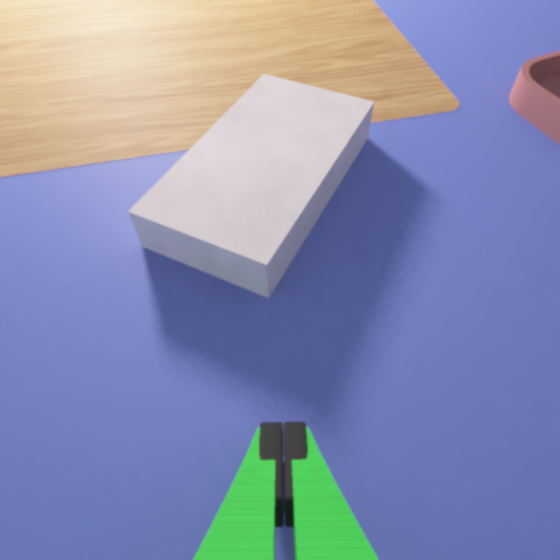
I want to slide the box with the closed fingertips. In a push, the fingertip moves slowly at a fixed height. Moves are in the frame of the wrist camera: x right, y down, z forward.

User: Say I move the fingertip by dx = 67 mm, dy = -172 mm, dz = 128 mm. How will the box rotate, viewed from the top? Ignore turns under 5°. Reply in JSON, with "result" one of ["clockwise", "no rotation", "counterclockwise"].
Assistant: {"result": "no rotation"}

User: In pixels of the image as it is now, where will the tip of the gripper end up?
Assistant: (388, 91)
